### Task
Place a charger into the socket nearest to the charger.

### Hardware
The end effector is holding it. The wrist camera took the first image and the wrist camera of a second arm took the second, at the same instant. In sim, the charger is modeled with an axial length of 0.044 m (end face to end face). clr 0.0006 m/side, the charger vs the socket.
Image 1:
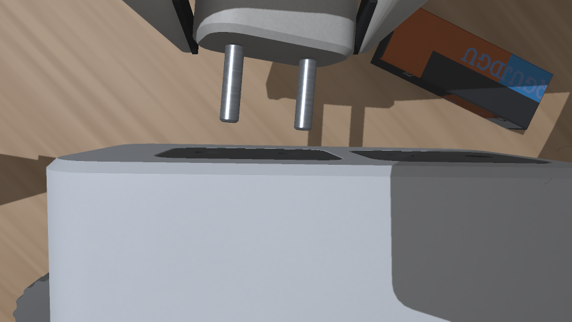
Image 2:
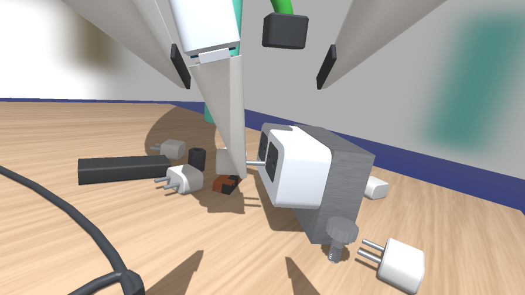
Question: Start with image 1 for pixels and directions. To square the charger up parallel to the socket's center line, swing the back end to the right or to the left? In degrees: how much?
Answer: 3.7° left

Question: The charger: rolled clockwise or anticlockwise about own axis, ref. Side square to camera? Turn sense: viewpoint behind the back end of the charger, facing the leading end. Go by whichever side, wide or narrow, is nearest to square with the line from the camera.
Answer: anticlockwise

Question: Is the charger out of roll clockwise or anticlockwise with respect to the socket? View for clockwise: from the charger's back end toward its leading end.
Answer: anticlockwise

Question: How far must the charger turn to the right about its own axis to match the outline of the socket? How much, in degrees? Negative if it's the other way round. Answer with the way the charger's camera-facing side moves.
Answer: -19.7

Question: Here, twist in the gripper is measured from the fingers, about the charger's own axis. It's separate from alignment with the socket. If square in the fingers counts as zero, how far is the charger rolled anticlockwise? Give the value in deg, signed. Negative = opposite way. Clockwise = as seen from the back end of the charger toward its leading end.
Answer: 23.2

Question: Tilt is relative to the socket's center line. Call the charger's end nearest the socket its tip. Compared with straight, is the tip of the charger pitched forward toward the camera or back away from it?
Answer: The tip is pitched forward toward the camera.

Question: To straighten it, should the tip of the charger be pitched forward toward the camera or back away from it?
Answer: The tip should be pitched back away from the camera.

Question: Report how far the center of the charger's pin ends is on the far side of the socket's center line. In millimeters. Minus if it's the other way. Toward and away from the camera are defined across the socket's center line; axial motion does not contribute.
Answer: 4.4

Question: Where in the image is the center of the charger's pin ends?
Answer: (267, 126)

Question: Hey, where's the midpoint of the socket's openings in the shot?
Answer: (250, 152)

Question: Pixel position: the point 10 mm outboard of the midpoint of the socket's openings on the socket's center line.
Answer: (251, 108)

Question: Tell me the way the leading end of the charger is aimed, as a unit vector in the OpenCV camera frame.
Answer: [-0.08, 1.00, 0.01]

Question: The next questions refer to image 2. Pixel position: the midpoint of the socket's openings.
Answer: (271, 161)

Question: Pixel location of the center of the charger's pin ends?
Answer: (263, 163)

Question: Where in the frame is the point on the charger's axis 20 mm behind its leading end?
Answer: (242, 162)

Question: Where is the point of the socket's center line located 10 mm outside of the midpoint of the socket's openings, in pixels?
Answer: (260, 160)

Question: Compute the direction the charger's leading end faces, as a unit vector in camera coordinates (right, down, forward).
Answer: [0.99, 0.05, 0.11]

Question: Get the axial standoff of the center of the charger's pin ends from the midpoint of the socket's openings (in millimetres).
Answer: 6.1

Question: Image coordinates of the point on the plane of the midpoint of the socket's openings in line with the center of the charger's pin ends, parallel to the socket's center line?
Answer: (269, 164)

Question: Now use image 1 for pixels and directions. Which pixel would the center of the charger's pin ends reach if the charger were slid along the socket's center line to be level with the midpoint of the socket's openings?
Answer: (266, 151)

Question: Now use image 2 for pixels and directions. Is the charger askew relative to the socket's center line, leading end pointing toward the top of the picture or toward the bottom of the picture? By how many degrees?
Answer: 2.5° up

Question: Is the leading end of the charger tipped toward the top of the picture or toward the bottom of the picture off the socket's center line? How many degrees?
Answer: 2.5° up

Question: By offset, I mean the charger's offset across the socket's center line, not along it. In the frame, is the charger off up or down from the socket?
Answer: down

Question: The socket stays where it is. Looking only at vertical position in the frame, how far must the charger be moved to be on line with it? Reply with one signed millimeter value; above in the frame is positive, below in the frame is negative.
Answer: +2.9 mm
